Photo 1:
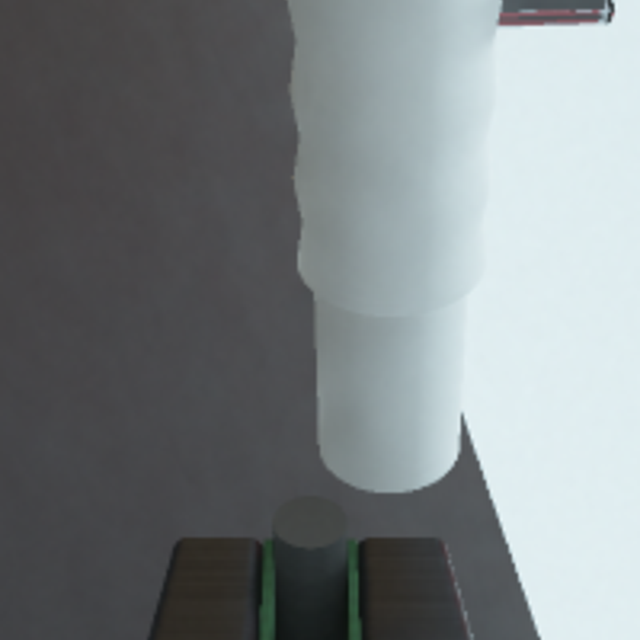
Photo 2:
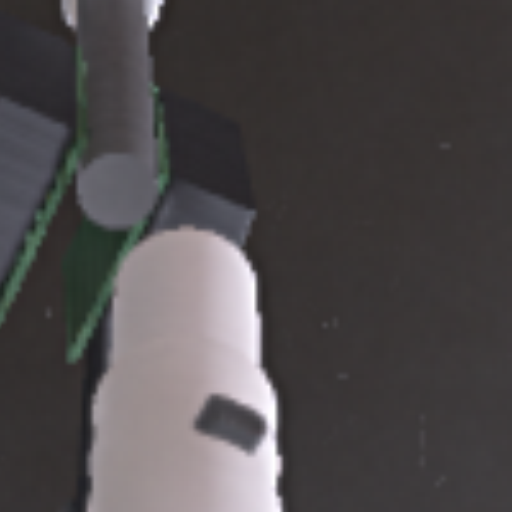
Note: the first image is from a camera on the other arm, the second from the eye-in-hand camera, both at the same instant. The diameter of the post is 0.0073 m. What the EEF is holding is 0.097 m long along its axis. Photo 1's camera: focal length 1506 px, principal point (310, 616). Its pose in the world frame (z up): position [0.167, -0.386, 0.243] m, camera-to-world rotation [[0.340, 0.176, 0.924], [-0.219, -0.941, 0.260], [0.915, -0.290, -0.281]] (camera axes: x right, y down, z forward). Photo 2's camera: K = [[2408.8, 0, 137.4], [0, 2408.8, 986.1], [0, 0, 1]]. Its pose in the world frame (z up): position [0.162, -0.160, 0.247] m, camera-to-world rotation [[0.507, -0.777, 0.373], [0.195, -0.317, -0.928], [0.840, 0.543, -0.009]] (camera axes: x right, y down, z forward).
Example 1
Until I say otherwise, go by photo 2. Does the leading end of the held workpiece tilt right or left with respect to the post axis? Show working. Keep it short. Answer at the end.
Leading end at (185, 293)
30 mm back along its center line: (184, 481)
If it were straight, that would be at (198, 476)
The difference has a component of 15.0 px left
At about 12.49 px/mm, that's 15.0 / 12.49 = 1.2 mm
Its back end leans asin(1.2 / 30) = 2° that way, so its leading end points right
So: right
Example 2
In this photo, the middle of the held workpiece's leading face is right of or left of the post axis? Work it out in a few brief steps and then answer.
Leading end at (185, 293), post at (117, 191)
Gap along the axis ≈ 10.7 mm
Pushed straight on, it lands at (180, 236)
Its miss has a component of 60.5 px right
Scale that way ≈ 10.93 px/mm
Offset = 60.5 / 10.93 = 5.5 mm
So: right
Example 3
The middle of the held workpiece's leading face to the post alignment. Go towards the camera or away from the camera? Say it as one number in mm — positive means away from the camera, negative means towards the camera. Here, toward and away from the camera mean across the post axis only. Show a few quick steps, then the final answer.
Photo 2: leading end at (185, 293), post at (117, 191)
Photo 1: leading end at (389, 446), post at (310, 521)
Let g be the gap along the axis, d the offset away from photo 2's camera, and s the offset to the right in photo 2
s ≈ 5.5 mm
In photo 2 it looks 8.8 mm out along the axis: 0.44 g + 0.9 d - 0.02 s = 8.8
In photo 1 it looks 6.8 mm out along the axis: 0.72 g - 0.6 d + 0.34 s = 6.8
Solving: g = 10.7 mm, d = 4.7 mm
So: -4.7
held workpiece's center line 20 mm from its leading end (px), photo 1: (391, 262)
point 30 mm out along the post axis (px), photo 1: (310, 255)
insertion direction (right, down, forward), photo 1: [0.00, 0.68, 0.73]
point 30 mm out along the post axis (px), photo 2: (123, 359)
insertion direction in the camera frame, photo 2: [-0.02, -0.70, 0.72]
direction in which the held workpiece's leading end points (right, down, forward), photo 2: [0.02, -0.71, 0.71]
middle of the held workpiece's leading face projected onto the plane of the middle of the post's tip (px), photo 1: (384, 532)
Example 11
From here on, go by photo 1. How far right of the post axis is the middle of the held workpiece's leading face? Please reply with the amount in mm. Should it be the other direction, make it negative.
7.2
